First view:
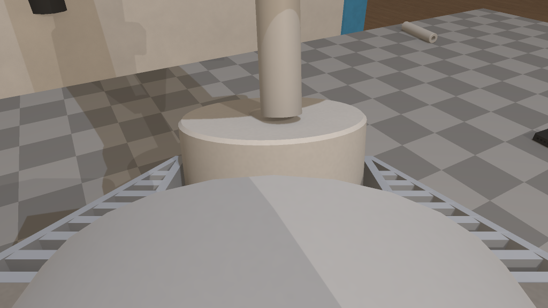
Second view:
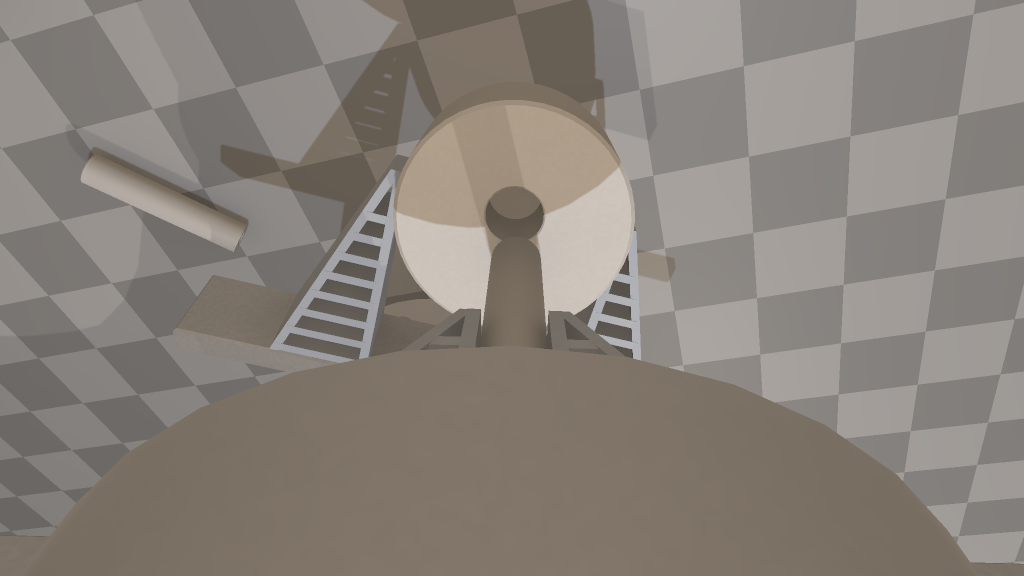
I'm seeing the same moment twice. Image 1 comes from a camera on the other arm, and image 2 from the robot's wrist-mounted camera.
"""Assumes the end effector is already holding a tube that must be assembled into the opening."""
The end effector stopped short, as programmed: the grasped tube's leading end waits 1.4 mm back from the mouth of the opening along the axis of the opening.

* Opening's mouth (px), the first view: (271,112)
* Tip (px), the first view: (281,113)
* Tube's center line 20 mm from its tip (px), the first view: (278,19)
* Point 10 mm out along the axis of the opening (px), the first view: (269,70)
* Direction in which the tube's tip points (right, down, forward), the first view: [0.04, 0.96, 0.29]
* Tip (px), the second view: (516,260)
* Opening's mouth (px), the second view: (514,216)
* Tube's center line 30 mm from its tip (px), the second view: (514,330)
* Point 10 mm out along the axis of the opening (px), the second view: (513,235)
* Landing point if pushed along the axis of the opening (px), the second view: (516,257)
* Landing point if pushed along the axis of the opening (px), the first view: (281,119)
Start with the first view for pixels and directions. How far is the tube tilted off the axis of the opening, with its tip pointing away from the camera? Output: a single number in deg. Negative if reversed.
-3
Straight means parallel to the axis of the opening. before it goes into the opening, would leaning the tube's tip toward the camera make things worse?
yes
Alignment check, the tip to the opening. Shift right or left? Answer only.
Left
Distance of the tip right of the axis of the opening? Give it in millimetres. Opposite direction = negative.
+2.4
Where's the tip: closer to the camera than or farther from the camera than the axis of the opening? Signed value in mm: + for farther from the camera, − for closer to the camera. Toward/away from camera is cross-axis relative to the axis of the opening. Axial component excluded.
-7.8
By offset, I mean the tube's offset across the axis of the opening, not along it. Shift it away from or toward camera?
Away
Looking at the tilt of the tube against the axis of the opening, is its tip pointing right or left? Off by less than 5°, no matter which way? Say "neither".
neither
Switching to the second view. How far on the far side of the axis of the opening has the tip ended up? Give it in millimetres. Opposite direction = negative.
+8.2
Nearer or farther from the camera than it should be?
farther
